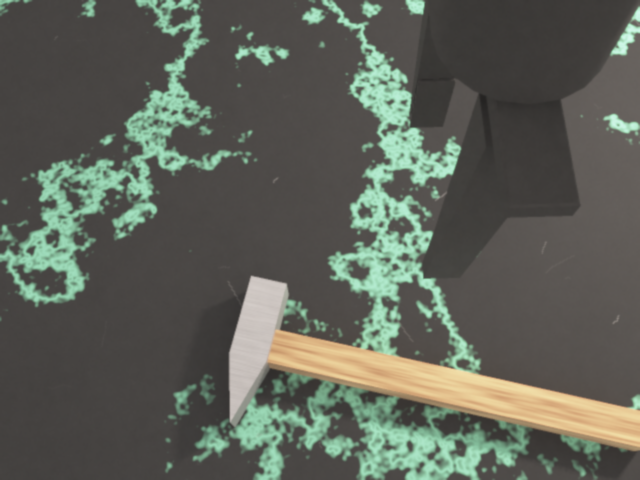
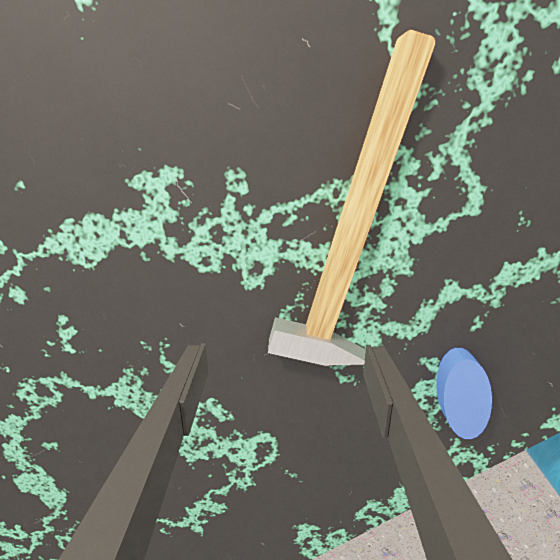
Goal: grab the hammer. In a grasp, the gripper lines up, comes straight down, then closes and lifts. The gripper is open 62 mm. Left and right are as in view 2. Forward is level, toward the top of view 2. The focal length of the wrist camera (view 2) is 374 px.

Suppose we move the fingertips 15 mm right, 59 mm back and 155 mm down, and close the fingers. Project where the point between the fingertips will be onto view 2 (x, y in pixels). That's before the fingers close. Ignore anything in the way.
(303, 311)

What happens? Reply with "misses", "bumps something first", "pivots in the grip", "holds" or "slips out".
holds
